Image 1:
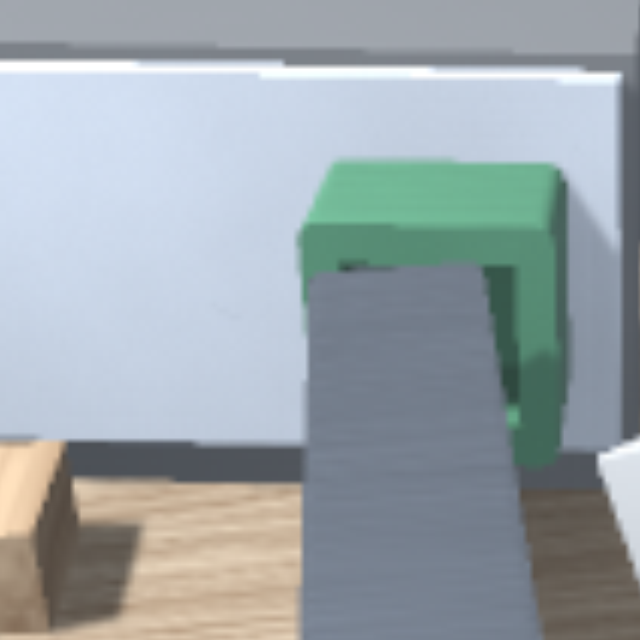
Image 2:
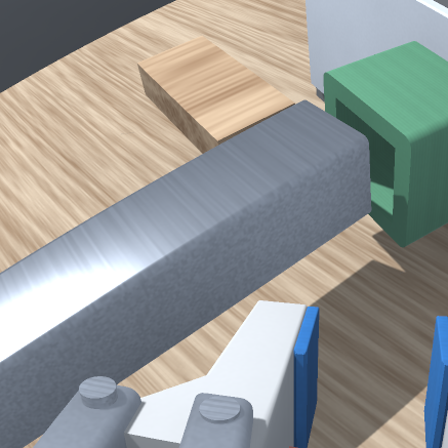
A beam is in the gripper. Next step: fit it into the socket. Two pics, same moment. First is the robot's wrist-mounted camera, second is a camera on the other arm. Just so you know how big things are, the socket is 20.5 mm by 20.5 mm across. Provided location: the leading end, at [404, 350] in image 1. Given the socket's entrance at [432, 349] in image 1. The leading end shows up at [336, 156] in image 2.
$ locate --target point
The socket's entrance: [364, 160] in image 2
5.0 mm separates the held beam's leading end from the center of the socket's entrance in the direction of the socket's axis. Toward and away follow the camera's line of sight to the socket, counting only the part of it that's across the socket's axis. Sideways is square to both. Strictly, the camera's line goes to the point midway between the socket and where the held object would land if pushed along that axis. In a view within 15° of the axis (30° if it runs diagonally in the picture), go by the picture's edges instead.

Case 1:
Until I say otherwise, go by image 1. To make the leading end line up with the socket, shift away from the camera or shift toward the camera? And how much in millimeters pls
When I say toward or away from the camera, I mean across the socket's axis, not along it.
1 mm away
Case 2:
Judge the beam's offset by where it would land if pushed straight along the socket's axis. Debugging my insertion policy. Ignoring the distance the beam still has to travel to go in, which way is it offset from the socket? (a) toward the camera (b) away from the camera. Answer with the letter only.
a
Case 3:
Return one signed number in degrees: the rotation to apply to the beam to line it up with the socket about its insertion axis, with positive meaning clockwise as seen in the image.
2
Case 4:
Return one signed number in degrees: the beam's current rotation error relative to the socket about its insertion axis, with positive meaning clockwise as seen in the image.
-2
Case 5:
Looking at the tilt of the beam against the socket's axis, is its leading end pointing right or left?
left
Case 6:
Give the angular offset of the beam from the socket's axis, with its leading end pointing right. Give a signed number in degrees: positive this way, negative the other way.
-8
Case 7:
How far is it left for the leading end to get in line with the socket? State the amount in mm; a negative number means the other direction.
-3
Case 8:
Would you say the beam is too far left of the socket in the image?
Yes
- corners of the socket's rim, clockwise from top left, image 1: [339, 263], [515, 267], [521, 431], [353, 427]
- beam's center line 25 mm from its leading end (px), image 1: [410, 440]
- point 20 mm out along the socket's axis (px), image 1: [412, 418]
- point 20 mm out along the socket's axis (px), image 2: [280, 199]
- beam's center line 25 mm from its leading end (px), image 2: [237, 216]
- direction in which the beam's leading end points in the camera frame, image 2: [0.72, -0.48, 0.49]
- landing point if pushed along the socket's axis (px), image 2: [356, 147]
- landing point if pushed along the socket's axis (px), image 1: [409, 334]
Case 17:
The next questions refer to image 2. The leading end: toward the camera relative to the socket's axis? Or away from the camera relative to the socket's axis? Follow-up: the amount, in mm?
1 mm away
